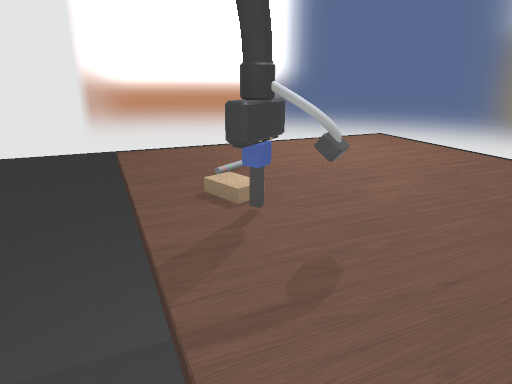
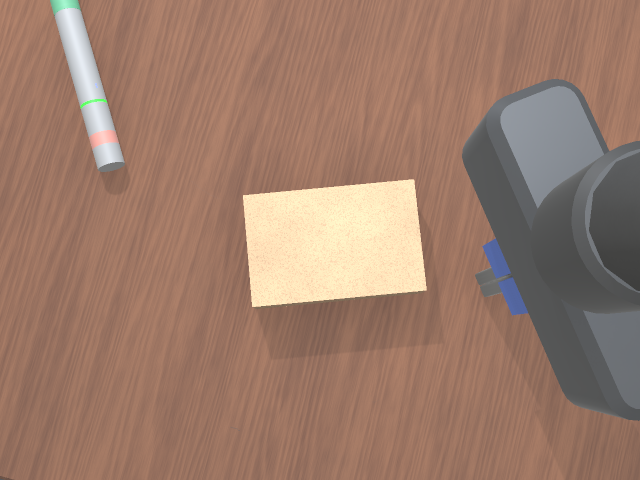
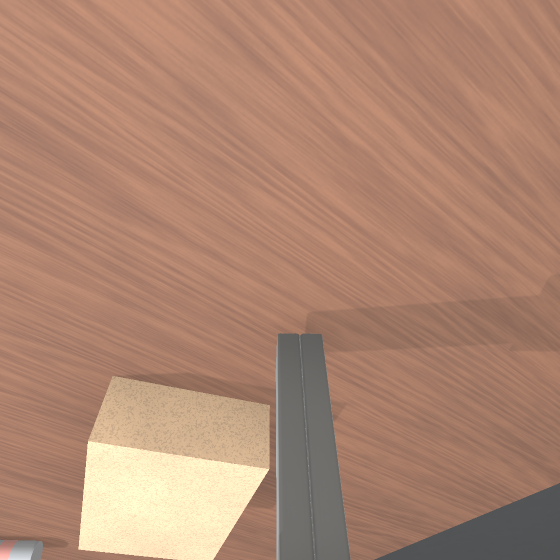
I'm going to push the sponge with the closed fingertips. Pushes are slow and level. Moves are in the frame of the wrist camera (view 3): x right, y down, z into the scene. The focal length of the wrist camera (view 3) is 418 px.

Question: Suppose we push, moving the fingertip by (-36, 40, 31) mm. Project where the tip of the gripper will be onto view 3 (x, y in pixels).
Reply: (208, 435)

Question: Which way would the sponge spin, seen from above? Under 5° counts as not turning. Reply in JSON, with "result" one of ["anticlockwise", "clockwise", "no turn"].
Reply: {"result": "no turn"}

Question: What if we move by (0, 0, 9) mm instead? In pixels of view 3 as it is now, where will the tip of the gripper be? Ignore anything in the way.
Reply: (296, 346)
